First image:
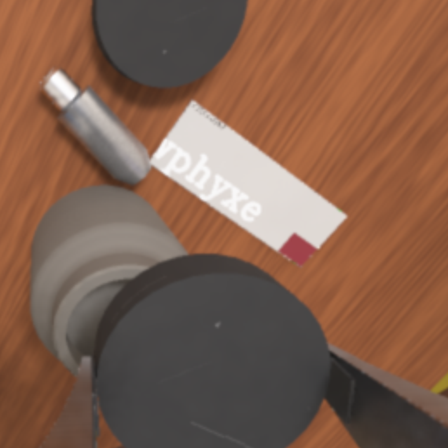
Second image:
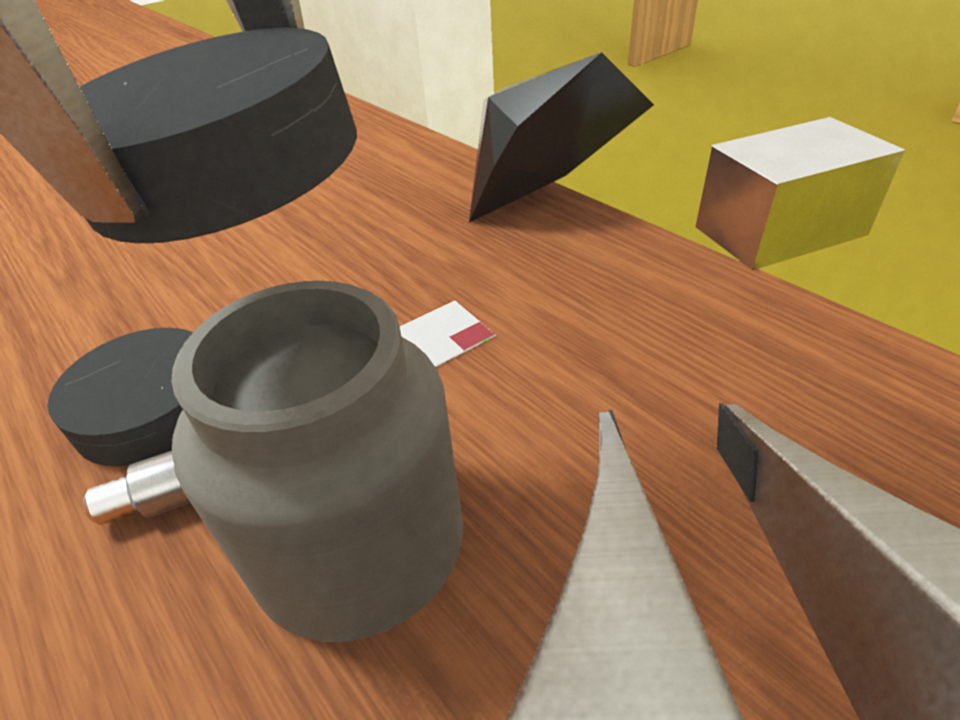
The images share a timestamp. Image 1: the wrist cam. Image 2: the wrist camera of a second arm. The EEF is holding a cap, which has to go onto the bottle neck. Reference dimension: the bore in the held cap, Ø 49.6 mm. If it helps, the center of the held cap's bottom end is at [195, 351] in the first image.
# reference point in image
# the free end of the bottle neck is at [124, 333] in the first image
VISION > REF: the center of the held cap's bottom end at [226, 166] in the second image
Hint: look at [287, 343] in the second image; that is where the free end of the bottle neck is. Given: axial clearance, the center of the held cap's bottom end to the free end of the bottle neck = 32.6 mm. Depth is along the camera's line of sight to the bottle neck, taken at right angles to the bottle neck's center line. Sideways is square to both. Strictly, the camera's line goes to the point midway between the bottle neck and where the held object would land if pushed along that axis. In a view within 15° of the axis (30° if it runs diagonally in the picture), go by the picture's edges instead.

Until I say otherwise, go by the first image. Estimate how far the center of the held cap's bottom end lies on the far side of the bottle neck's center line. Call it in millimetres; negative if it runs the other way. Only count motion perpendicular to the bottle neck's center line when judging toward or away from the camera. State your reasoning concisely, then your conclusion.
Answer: The first image: leading end at [195, 351], bottle neck at [124, 333]
The second image: leading end at [226, 166], bottle neck at [287, 343]
Let g be the gap along the axis, d the offset away from the first image's camera, and s the offset to the right in the first image
s ≈ 16.8 mm
In the first image it looks 10.0 mm out along the axis: 0.52 g + 0.85 d - 0.08 s = 10.0
In the second image it looks 36.8 mm out along the axis: 0.79 g - 0.23 d + 0.56 s = 36.8
Solving: g = 32.7 mm, d = -6.7 mm
Answer: -6.7

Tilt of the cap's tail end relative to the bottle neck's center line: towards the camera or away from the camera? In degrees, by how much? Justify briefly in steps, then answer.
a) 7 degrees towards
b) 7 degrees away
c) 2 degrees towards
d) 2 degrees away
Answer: If it were straight, the cap would be seen about 36° from end-on
It's seen about 29° from end-on
Its tail end leans 36 - 29 = 7° towards the camera, so its leading end points away from the camera
Answer: a
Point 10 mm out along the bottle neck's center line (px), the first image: [129, 348]
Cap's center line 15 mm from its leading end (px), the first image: [209, 379]
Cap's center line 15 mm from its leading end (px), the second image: [188, 89]
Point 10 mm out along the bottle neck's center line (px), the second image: [274, 306]
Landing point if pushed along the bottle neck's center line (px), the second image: [273, 298]
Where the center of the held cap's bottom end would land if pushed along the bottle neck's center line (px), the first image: [166, 297]

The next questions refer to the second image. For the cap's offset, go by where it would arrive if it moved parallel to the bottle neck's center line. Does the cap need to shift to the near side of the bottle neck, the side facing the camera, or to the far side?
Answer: near

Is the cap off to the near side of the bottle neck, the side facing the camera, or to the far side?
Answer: far

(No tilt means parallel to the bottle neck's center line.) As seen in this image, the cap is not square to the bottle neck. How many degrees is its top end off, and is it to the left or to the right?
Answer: 7 degrees, to the left
